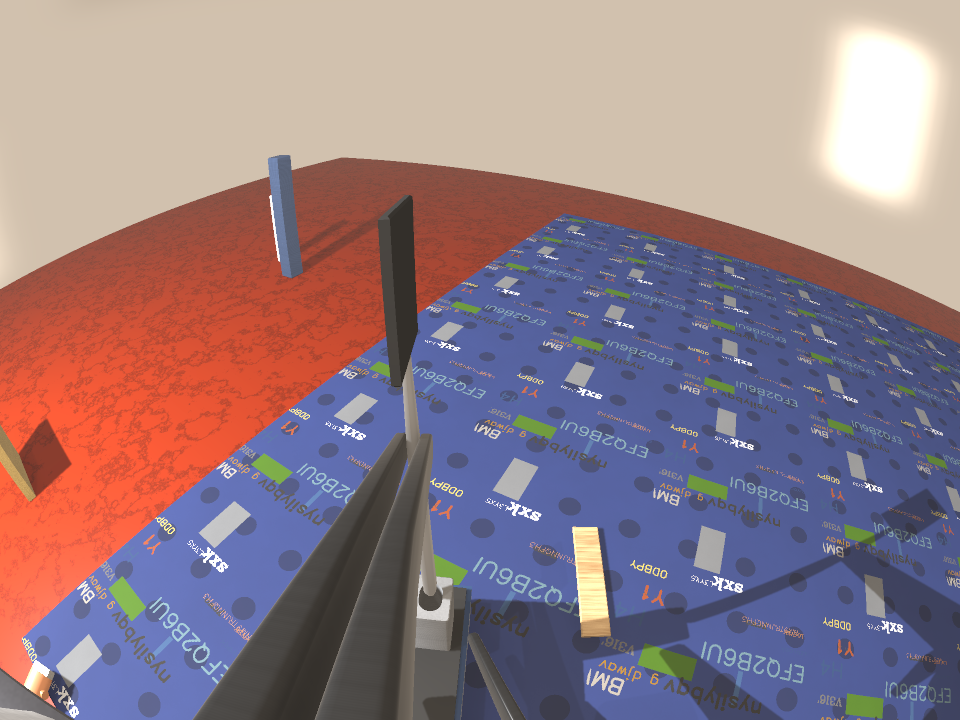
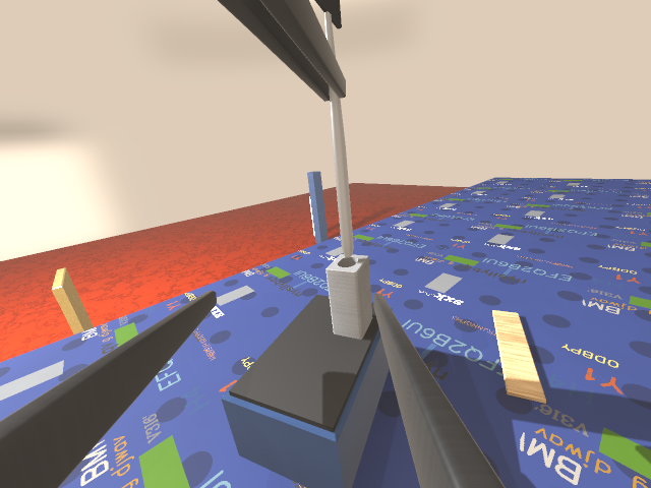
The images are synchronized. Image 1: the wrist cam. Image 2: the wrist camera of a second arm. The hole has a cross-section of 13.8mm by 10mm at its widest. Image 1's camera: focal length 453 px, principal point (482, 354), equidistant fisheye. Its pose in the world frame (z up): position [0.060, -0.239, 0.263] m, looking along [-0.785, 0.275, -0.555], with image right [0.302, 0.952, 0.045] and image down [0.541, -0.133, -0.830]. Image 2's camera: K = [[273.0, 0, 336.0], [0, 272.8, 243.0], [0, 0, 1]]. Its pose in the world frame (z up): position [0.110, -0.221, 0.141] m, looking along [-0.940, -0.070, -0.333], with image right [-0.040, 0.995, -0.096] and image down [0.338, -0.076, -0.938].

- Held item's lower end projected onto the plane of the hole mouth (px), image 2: (349, 260)
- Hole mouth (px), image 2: (347, 261)
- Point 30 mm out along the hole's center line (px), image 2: (343, 207)
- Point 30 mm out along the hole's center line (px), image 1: (427, 563)
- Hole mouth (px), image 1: (430, 596)
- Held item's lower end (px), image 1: (430, 590)
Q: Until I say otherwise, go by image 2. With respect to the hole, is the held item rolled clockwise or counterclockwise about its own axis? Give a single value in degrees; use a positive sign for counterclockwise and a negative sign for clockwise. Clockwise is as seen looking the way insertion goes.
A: 3
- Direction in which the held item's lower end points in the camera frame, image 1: [-0.01, 0.88, 0.48]
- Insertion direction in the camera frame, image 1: [-0.04, 0.83, 0.56]
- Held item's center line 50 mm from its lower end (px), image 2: (340, 159)
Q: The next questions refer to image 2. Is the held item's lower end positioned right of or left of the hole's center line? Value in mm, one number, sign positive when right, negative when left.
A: 0.6
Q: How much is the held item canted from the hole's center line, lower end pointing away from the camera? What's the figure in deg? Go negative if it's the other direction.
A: -6
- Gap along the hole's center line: 2.8 mm
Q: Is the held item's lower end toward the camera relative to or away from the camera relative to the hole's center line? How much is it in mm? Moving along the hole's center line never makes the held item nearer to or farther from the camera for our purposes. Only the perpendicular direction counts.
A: Away, 1.4 mm
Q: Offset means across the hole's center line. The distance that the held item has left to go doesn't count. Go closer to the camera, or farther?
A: Closer.
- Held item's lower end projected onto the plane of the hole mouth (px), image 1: (431, 593)
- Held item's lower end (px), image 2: (348, 256)
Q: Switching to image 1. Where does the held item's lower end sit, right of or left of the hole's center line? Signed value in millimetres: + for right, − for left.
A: 0.4
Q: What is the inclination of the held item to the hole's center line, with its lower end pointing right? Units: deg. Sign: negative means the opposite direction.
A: 1
